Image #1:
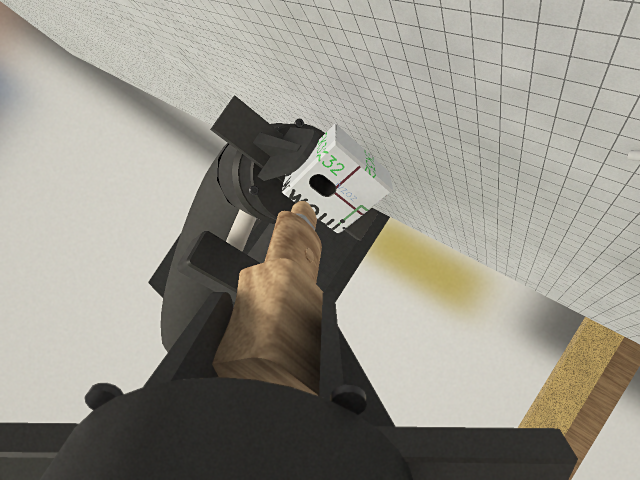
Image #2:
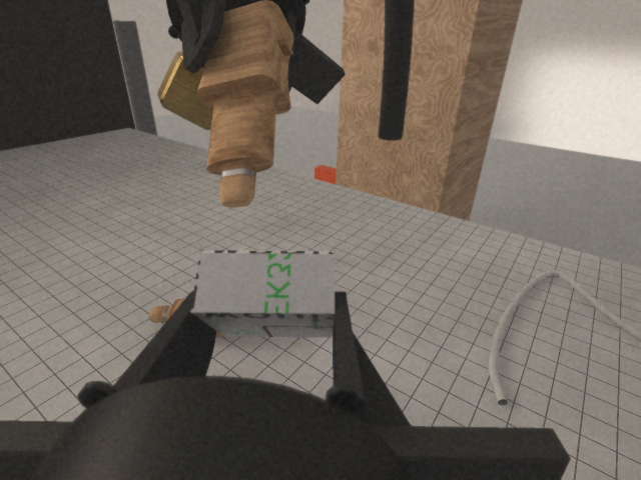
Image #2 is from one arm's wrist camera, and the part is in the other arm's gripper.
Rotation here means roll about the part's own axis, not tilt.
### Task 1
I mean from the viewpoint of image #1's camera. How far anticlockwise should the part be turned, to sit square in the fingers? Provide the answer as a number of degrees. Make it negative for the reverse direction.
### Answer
-29
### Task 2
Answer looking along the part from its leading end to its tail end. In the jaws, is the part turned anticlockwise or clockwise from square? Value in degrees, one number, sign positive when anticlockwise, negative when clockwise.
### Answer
-29
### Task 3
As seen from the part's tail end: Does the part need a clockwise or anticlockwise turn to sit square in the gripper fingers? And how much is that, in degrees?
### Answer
clockwise, 29°
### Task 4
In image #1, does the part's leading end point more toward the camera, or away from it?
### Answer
away
